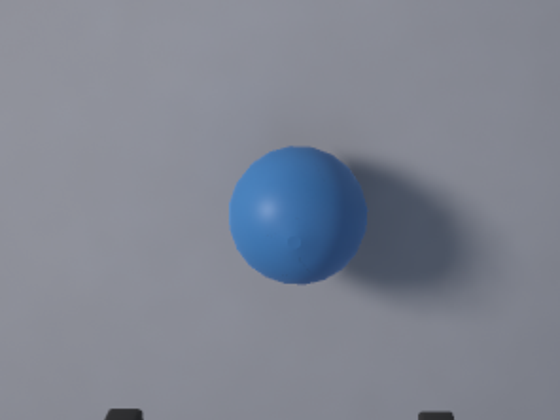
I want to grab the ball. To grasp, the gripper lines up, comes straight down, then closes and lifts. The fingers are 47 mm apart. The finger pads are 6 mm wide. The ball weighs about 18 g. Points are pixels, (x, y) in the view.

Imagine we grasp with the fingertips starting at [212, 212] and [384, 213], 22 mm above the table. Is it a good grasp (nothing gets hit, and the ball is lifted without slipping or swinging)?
Yes.
